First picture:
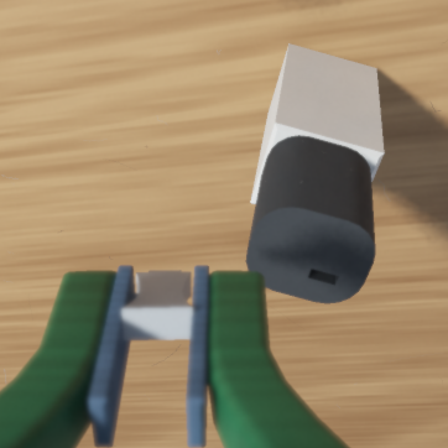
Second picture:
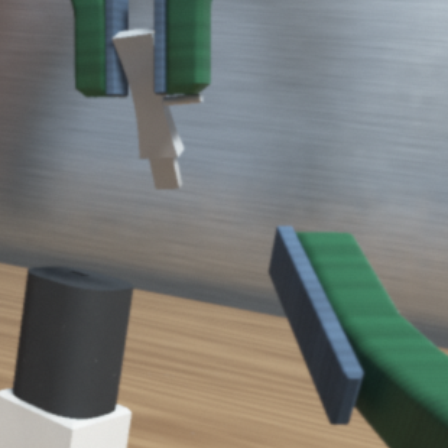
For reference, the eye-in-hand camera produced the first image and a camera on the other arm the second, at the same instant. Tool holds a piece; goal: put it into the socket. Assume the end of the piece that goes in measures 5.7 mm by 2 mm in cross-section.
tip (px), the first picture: (165, 275)
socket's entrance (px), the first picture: (323, 277)
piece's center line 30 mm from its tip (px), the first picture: (159, 313)
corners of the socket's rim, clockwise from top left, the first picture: (311, 268), (338, 276), (335, 285), (307, 277)
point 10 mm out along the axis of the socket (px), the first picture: (322, 306)
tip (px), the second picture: (168, 187)
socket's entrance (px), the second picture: (77, 273)
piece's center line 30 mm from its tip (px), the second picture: (141, 60)
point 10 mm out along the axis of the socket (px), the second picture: (82, 236)
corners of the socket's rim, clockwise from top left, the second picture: (65, 271), (72, 270), (89, 275), (83, 276)
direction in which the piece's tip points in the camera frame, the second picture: [0.26, 0.87, 0.42]
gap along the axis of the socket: 27.7 mm
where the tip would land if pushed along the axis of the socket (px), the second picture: (151, 306)
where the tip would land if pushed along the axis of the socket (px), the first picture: (191, 195)
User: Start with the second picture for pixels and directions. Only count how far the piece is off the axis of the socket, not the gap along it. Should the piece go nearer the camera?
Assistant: No
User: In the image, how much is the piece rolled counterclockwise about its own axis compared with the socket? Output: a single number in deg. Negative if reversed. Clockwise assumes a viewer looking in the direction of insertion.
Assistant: +15
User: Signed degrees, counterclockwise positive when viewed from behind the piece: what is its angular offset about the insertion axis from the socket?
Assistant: +15
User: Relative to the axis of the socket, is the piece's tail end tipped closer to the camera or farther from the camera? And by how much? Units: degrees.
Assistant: closer, 22°
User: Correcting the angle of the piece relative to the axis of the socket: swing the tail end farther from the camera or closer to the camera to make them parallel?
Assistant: farther
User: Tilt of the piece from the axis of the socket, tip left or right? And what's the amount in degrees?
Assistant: right, 20°
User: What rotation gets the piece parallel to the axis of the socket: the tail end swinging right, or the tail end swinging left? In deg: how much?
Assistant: right, 20°
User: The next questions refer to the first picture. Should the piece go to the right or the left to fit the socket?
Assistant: It should go to the right.
